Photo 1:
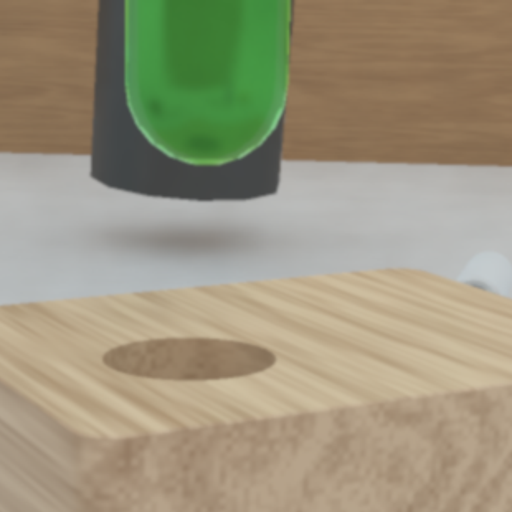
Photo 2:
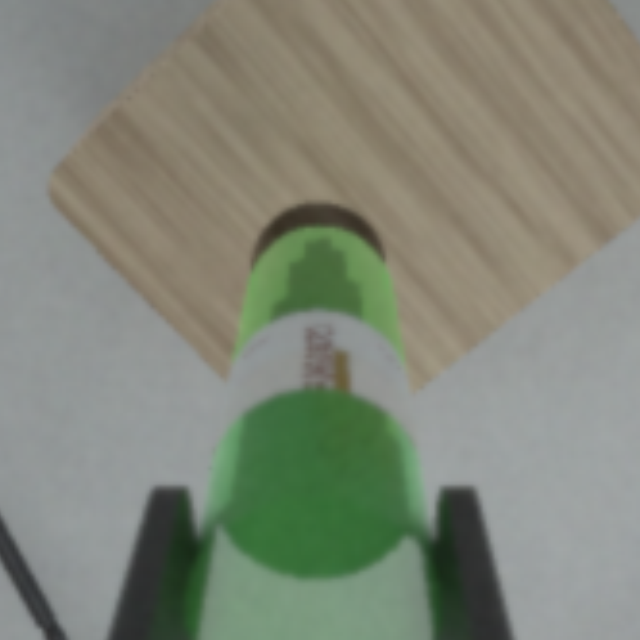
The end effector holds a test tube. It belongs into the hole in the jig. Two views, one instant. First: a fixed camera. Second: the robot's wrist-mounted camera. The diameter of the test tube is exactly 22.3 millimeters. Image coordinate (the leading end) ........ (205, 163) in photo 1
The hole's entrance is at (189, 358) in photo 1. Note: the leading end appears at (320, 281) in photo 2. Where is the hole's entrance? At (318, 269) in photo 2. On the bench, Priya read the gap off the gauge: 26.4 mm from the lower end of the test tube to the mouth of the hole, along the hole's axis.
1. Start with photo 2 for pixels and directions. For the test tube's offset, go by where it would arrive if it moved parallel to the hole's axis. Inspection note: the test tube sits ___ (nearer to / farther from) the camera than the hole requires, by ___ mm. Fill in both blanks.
Nearer to, 6.5 mm
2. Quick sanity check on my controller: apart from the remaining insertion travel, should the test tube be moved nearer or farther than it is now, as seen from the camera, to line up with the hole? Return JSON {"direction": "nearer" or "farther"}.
{"direction": "farther"}
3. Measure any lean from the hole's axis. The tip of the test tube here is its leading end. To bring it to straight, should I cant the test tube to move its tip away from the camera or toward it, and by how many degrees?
Tip toward the camera, 2°
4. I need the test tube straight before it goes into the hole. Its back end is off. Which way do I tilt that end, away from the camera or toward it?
Away from the camera.
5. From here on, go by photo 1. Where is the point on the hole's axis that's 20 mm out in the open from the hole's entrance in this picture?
(189, 215)
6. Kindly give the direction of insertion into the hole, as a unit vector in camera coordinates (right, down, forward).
[-0.01, 0.96, 0.27]
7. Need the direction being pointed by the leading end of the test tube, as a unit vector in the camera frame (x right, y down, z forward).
[-0.02, 0.97, 0.24]
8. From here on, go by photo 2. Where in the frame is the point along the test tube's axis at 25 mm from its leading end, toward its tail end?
(319, 332)
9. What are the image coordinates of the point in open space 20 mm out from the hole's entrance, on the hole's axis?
(318, 306)
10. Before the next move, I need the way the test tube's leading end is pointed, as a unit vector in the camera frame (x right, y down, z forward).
[0.00, -0.44, 0.90]
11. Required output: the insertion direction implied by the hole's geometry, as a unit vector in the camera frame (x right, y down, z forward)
[0.00, -0.47, 0.88]
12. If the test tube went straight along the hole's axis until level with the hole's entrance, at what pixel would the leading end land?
(321, 233)
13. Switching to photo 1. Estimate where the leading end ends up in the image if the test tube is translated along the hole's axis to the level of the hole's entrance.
(204, 347)
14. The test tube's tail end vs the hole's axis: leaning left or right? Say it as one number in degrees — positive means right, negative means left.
0
